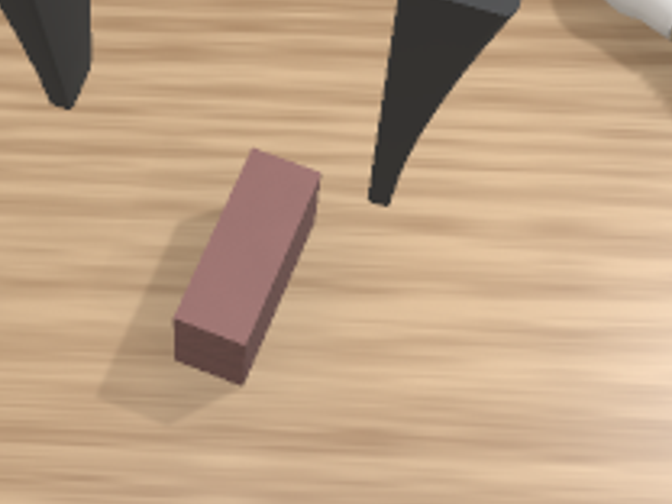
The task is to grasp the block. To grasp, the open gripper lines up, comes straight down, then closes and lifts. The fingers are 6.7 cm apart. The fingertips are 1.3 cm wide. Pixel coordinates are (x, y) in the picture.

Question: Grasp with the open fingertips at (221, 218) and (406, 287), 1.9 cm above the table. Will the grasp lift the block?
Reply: Yes.
